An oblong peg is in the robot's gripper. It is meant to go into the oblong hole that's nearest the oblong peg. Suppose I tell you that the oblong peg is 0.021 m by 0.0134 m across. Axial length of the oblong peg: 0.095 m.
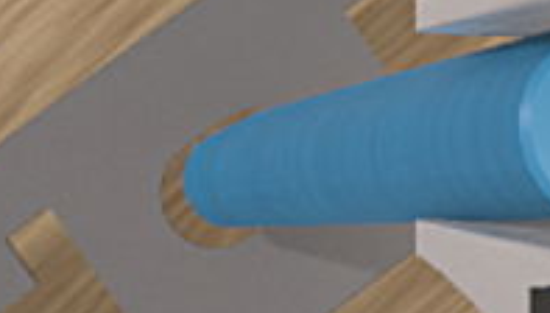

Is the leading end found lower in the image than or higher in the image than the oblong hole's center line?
higher
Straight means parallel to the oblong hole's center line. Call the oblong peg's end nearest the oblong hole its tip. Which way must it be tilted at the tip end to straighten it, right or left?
right
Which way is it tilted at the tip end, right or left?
left
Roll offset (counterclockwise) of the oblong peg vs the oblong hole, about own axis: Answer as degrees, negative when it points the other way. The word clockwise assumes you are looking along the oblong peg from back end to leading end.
-10
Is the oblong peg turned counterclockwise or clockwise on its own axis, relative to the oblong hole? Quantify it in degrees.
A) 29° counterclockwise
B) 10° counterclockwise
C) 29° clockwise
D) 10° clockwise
D
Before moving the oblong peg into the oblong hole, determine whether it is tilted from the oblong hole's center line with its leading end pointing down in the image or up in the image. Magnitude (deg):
down, 3°
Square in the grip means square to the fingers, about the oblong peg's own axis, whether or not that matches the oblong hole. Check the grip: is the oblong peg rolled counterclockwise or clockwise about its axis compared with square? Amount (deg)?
counterclockwise, 25°
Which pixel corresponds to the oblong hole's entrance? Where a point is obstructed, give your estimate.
(236, 178)
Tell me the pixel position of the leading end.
(251, 167)
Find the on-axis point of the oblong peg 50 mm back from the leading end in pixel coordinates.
(394, 145)
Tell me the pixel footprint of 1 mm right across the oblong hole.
6.7
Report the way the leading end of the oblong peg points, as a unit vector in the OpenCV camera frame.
[-0.46, 0.08, 0.88]
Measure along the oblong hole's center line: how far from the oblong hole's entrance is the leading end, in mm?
Unclear when looking along the axis: probably 0 to 13 mm. A look from the side would help.
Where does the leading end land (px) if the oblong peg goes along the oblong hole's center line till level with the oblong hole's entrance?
(252, 167)
